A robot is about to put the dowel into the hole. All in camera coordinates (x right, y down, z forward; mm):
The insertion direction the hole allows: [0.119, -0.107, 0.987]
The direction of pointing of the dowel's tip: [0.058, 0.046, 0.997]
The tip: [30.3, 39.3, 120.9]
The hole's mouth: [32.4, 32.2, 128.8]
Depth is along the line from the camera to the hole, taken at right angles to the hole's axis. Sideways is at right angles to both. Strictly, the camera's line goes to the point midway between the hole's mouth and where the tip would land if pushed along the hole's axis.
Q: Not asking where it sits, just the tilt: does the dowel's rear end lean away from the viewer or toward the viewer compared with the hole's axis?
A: Toward
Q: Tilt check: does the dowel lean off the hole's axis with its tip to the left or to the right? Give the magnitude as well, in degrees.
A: 6 degrees left
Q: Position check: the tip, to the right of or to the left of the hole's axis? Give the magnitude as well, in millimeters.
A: 3.1 mm left
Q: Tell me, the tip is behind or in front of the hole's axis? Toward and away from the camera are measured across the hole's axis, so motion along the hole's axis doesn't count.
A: Behind
